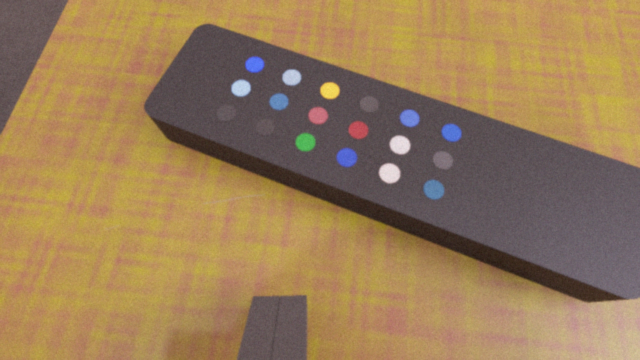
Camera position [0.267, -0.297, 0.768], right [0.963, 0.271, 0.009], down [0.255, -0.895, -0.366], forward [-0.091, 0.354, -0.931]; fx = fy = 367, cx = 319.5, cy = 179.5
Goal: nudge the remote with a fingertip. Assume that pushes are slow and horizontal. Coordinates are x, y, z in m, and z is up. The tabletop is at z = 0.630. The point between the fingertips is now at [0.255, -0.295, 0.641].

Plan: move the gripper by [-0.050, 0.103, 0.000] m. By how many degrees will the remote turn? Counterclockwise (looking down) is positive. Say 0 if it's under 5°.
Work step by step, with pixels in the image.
The push goes from [281, 306] to [243, 34].
In the image, it goes mostly up.
The center of mass is at [384, 152].
The push's line passes left of the center of mass.
Pushing up, left of the center of mass, turns it clockwise.
Answer: -28
